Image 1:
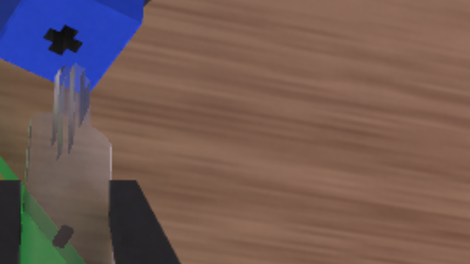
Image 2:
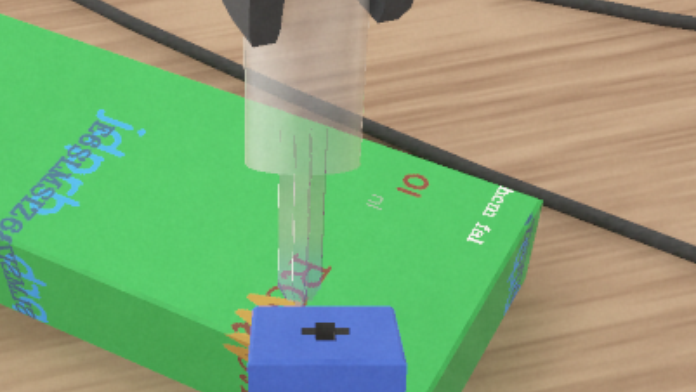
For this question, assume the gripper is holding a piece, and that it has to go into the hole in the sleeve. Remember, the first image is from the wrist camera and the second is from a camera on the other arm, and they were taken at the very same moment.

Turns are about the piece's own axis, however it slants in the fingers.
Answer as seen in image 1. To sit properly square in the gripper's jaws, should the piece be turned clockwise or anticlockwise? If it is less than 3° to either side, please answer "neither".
anticlockwise
